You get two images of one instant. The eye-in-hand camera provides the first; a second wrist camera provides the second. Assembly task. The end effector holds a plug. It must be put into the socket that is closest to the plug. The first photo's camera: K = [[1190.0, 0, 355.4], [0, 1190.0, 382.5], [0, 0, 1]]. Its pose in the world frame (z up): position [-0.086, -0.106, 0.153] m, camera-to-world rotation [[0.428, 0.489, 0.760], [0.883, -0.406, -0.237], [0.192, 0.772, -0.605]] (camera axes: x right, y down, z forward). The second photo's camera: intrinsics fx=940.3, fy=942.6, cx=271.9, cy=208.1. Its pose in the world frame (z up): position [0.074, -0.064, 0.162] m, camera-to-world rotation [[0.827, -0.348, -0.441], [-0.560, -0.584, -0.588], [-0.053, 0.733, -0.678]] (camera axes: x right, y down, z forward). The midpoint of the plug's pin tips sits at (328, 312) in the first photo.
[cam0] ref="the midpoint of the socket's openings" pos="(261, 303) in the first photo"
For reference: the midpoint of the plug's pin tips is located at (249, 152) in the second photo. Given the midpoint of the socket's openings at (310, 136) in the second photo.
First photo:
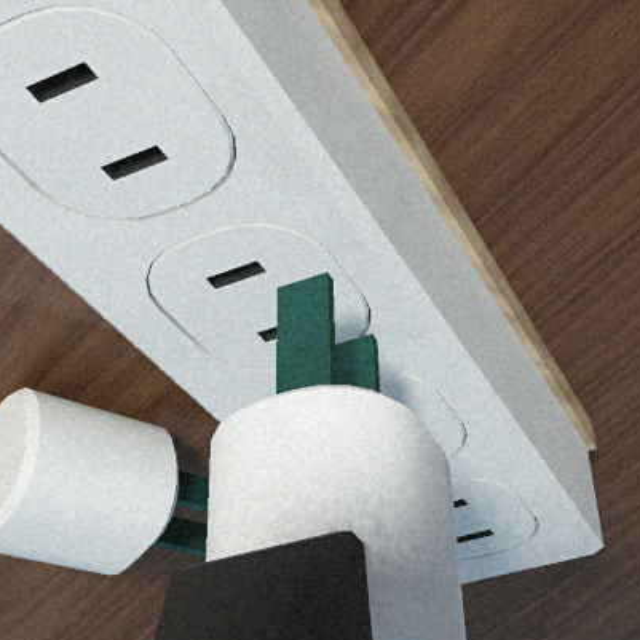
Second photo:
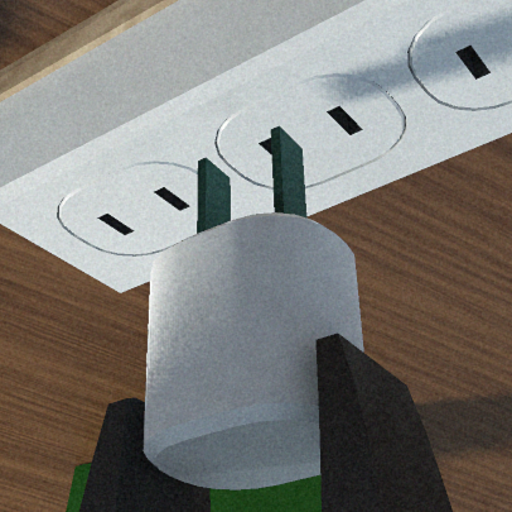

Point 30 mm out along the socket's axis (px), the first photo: (260, 516)
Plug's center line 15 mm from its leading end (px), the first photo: (331, 421)
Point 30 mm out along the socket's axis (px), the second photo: (324, 304)
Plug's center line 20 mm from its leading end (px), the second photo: (252, 270)
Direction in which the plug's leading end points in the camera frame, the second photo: [-0.04, -0.83, 0.56]
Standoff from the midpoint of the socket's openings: 8 mm
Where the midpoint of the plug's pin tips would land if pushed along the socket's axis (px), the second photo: (248, 109)
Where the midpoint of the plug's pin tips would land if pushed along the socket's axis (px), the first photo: (326, 257)
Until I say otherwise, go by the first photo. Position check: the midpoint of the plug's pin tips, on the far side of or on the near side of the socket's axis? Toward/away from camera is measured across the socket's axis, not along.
Near side
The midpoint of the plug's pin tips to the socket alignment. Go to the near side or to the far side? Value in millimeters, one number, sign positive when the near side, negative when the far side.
-9
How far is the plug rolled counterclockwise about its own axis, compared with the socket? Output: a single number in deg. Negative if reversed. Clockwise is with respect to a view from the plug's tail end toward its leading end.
-2
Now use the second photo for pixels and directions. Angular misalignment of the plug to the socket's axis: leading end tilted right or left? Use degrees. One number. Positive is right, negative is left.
1
